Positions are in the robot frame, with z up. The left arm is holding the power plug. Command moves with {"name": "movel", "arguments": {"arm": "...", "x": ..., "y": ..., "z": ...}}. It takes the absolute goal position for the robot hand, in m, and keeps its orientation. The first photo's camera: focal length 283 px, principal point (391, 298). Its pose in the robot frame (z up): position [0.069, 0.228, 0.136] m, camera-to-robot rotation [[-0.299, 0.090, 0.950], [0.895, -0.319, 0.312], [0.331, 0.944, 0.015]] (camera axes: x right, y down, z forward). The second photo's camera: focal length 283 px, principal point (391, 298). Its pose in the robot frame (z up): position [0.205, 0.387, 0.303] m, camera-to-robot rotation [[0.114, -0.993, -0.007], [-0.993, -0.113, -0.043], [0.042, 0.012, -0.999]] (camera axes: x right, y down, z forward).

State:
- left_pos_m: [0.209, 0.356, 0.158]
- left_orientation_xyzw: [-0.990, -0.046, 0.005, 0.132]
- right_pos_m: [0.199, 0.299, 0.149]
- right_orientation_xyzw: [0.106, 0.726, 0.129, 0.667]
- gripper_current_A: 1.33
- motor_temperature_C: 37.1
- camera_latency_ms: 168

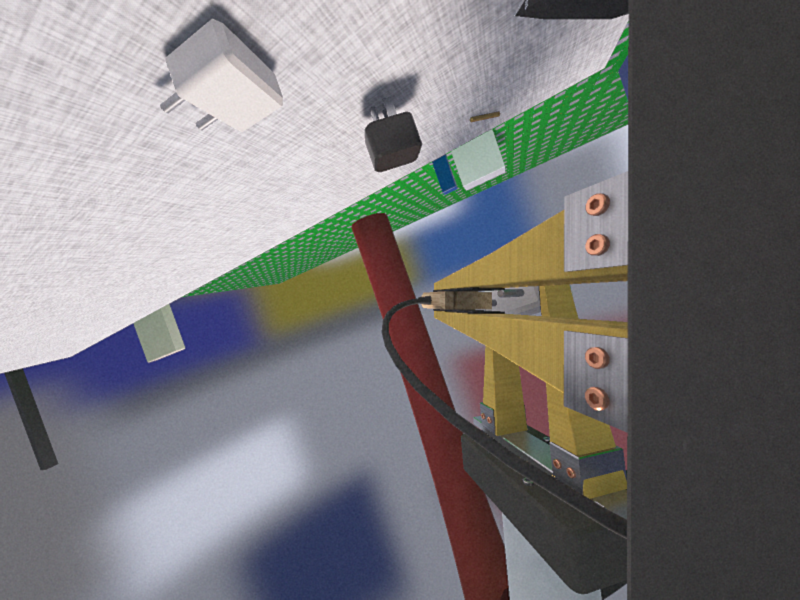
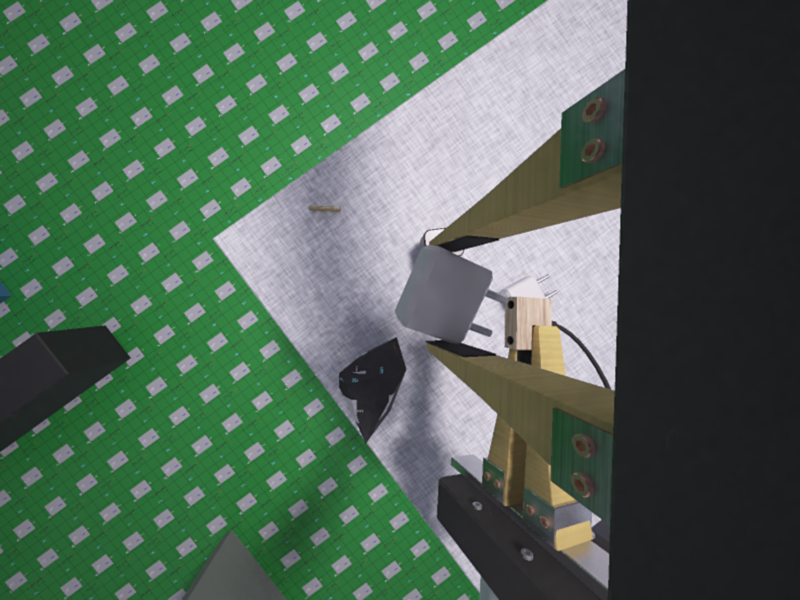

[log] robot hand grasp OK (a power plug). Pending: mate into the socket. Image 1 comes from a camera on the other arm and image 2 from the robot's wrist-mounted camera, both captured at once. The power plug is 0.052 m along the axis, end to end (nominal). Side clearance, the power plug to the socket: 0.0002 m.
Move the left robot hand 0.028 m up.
{"name": "movel", "arguments": {"arm": "left", "x": 0.209, "y": 0.356, "z": 0.186}}
